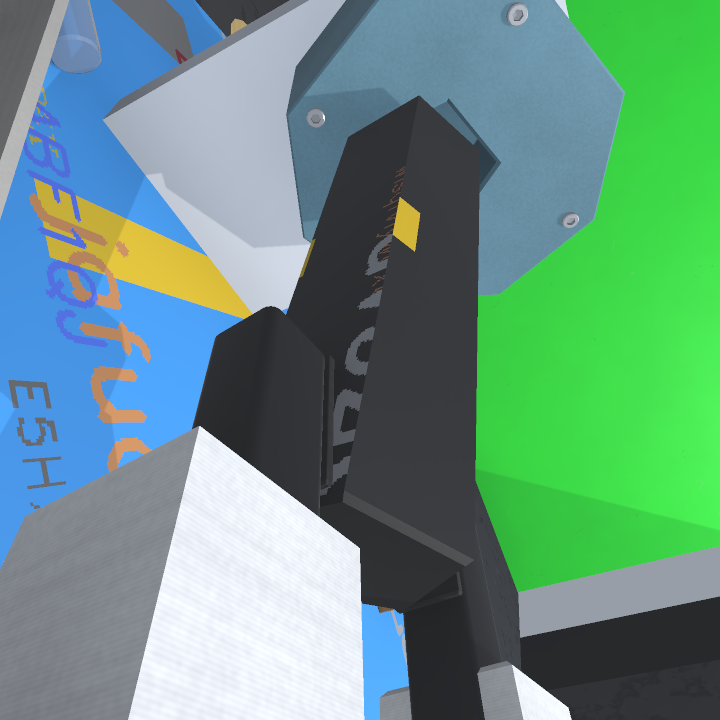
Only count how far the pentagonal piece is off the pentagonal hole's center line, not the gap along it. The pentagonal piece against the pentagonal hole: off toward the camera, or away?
toward the camera
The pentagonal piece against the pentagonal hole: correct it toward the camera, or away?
away
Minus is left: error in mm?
-3.8 mm
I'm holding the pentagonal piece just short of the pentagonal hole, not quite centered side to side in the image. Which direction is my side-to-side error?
Leftward.
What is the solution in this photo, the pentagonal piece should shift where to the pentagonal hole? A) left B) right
B
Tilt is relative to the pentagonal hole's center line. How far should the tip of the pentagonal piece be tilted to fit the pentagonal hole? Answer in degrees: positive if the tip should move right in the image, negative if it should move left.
-11°
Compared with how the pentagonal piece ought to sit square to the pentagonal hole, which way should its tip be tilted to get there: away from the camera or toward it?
Away from the camera
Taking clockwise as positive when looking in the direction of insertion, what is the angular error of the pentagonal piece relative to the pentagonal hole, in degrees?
-8°
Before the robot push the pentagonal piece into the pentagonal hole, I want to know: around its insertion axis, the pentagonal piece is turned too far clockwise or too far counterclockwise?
Too far counterclockwise
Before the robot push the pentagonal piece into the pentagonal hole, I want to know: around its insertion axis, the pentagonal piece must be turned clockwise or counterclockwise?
Clockwise
